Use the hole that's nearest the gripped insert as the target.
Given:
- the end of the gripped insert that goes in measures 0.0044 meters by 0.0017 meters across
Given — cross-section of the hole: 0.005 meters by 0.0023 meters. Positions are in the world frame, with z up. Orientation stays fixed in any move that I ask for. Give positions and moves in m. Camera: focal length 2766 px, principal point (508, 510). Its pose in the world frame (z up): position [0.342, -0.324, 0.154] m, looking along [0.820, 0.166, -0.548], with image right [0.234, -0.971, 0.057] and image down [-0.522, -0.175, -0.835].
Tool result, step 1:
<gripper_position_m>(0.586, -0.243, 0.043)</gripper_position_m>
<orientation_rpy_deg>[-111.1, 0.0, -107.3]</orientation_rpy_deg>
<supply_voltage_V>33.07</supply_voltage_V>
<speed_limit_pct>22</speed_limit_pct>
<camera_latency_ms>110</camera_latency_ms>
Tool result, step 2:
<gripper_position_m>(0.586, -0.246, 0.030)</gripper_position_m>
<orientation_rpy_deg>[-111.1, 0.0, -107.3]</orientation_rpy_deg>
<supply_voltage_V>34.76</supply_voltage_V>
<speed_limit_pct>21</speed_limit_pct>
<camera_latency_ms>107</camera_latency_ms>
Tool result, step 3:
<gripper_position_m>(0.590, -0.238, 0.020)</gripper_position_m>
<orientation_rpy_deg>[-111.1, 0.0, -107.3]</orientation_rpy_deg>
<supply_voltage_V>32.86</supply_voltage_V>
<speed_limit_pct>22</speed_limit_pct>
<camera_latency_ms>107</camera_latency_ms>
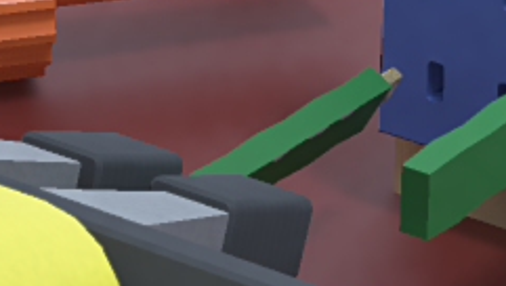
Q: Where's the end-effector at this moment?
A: (0.590, -0.238, 0.020)
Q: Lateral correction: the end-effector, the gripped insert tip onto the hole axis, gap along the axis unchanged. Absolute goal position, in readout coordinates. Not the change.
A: (0.589, -0.241, 0.019)
